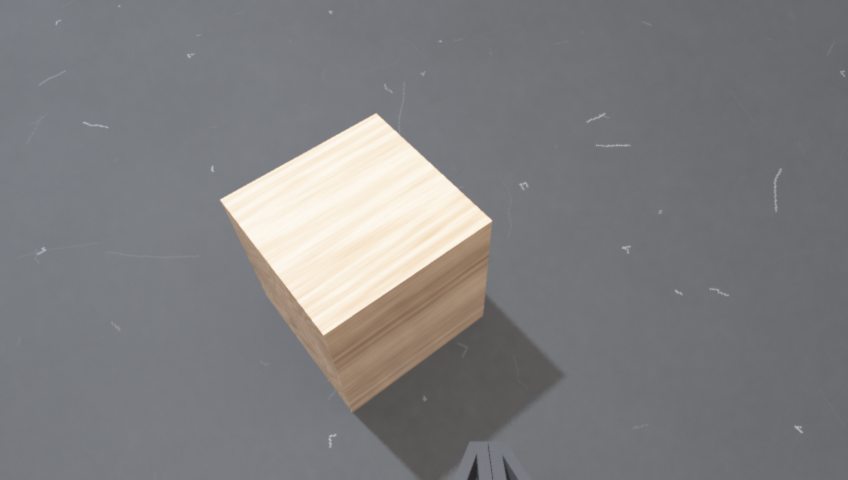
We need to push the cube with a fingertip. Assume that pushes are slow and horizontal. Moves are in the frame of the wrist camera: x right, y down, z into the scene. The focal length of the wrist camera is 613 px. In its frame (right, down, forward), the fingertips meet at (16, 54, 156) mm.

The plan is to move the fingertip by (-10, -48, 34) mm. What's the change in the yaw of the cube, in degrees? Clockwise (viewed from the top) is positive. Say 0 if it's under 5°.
-13

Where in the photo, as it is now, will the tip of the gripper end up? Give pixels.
(442, 258)

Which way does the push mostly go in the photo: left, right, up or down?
up

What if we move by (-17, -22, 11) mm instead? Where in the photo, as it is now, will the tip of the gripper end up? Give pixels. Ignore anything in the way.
(420, 357)

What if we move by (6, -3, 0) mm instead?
(510, 438)
